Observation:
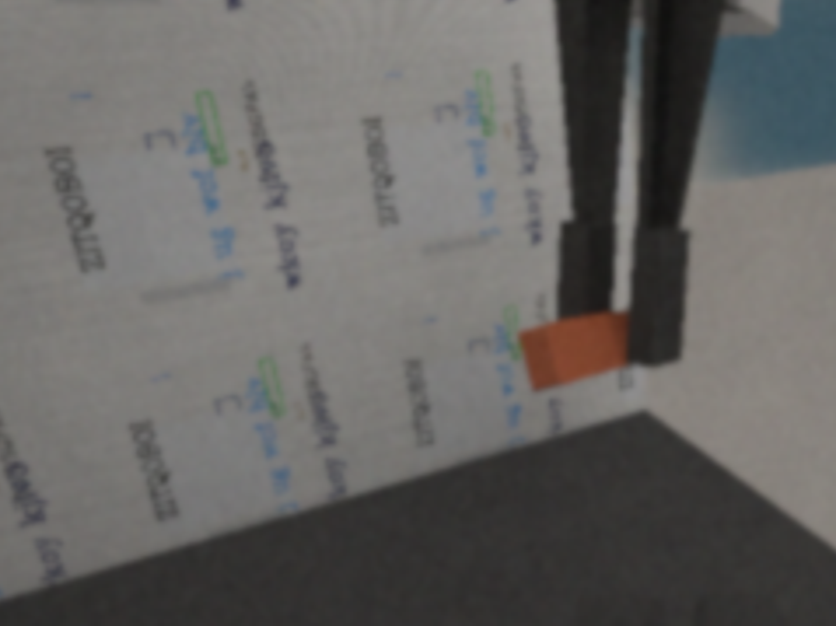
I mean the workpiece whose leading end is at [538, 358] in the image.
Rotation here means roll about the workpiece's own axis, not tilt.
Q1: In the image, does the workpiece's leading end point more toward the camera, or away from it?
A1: toward

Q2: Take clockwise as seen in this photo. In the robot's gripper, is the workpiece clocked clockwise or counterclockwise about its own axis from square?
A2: counterclockwise
